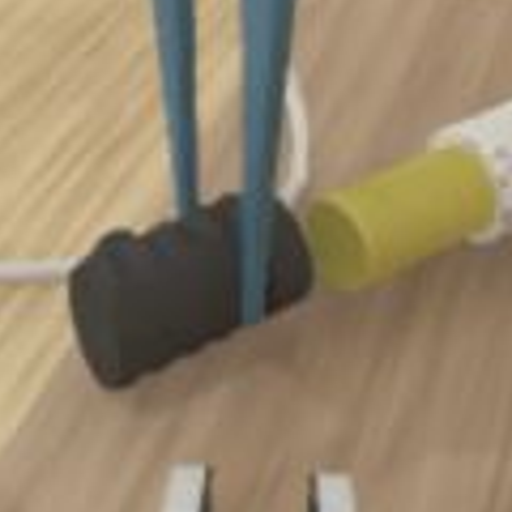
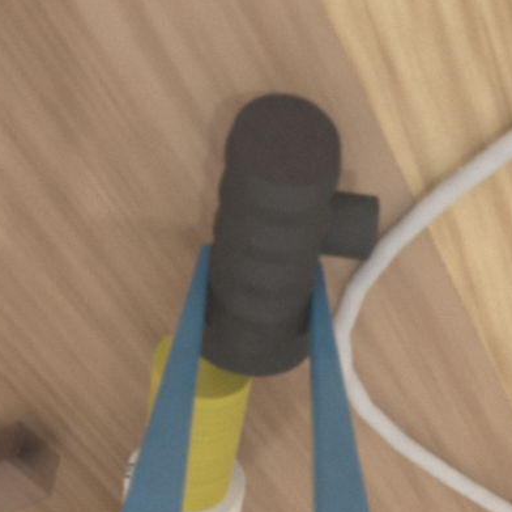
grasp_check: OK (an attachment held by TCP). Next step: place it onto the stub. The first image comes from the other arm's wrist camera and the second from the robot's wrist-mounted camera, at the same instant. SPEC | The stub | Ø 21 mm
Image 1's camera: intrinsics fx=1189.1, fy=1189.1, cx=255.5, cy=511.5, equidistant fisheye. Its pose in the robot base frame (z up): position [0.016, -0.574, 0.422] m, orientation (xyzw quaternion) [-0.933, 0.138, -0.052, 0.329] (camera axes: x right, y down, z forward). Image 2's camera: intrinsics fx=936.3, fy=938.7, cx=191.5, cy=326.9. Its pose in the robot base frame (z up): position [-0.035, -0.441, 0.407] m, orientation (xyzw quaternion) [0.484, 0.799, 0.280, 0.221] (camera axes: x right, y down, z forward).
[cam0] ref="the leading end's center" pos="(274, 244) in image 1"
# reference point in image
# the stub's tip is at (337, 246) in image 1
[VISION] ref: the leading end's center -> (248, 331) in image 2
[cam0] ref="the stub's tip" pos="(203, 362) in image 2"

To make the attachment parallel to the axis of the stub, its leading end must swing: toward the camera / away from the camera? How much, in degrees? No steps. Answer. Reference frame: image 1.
0°

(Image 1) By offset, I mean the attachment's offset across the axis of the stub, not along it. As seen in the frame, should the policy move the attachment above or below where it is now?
Below

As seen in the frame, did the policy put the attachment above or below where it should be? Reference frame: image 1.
Above

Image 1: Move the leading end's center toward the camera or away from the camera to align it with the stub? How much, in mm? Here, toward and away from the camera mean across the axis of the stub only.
5.5 mm toward

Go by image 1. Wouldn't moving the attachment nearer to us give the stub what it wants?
Yes
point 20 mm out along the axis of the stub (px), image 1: (261, 282)
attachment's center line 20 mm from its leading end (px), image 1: (196, 280)
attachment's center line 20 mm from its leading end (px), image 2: (264, 252)
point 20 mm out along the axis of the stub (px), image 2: (215, 288)
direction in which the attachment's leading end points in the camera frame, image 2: [-0.10, 0.74, 0.67]
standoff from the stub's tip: 10.3 mm
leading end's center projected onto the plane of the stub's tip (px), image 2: (241, 367)
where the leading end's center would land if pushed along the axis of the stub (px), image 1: (313, 227)
